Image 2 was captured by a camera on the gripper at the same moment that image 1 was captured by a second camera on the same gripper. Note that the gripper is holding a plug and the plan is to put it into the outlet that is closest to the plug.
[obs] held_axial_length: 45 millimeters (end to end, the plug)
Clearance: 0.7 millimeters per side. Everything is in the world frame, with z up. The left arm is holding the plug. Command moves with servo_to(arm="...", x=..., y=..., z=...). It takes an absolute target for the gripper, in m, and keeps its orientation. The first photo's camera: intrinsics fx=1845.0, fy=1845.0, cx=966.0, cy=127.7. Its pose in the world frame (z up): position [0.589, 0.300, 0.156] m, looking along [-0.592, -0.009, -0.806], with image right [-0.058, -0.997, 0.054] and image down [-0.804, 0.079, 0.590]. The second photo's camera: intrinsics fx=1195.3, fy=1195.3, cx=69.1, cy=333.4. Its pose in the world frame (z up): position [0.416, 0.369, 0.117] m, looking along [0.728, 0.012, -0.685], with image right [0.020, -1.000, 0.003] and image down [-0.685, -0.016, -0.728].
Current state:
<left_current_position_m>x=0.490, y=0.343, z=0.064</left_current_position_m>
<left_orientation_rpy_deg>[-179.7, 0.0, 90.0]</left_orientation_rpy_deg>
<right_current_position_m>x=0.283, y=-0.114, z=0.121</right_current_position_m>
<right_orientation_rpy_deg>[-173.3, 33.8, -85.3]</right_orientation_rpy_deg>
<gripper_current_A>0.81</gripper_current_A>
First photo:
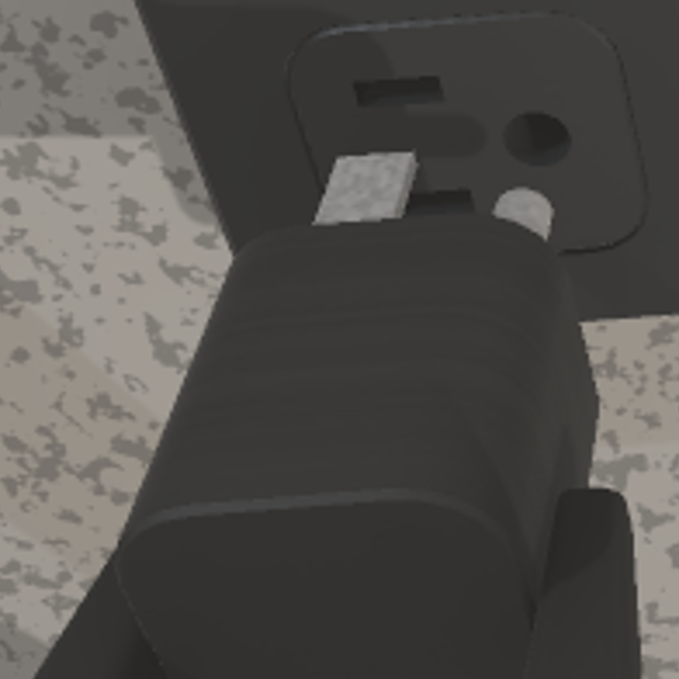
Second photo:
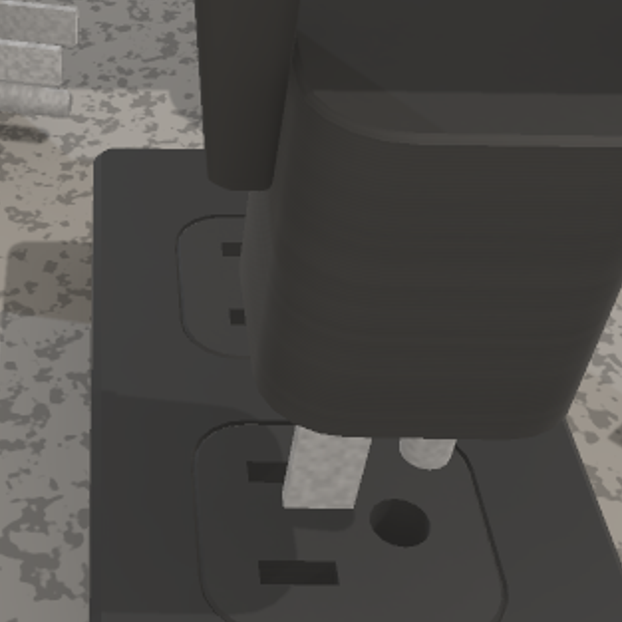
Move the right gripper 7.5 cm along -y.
servo_to(arm="right", x=0.283, y=-0.189, z=0.121)
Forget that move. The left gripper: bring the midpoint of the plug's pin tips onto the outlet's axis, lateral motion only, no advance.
servo_to(arm="left", x=0.490, y=0.343, z=0.064)
